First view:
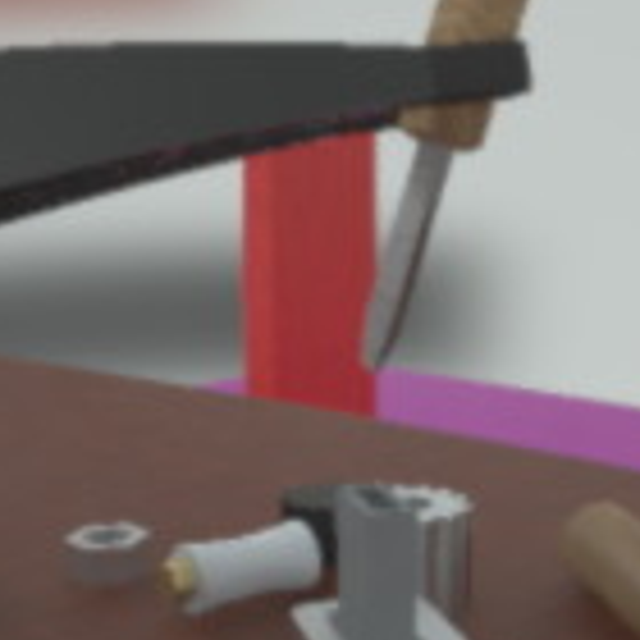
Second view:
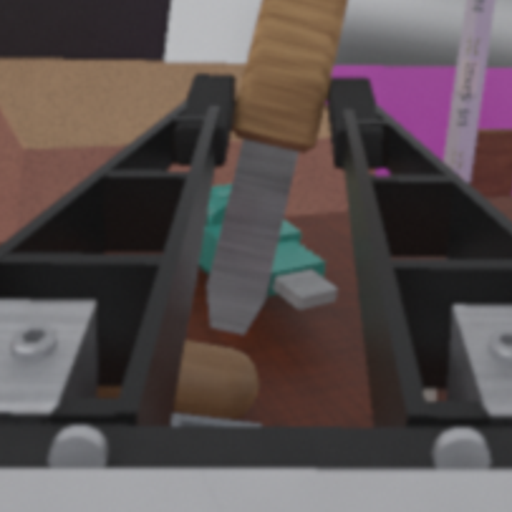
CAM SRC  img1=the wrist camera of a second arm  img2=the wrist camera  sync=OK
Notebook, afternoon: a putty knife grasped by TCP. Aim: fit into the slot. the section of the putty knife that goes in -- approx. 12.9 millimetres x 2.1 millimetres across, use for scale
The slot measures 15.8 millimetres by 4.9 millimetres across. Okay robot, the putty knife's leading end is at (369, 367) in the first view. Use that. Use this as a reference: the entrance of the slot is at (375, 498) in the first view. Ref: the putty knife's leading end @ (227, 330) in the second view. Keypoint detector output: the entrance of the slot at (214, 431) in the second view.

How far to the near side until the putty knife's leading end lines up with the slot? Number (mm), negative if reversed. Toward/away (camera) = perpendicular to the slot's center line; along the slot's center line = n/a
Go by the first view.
-0.4

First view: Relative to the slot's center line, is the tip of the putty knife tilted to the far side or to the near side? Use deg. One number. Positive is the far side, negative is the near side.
1

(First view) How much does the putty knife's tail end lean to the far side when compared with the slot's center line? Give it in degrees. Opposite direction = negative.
-1

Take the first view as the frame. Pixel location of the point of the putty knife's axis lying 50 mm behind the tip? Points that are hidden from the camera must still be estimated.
(453, 90)

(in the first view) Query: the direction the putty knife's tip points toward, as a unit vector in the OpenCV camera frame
[-0.28, 0.90, 0.34]

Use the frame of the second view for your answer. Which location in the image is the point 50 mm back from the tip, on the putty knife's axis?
(281, 101)

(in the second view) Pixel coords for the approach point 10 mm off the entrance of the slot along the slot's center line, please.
(219, 388)

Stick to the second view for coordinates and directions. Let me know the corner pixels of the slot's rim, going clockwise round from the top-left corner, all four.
(180, 420), (250, 429), (248, 443), (176, 434)

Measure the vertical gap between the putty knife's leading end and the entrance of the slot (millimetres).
23.7 mm

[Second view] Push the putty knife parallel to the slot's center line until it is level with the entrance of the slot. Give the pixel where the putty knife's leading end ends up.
(214, 434)

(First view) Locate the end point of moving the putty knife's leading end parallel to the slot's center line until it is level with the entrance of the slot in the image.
(370, 498)
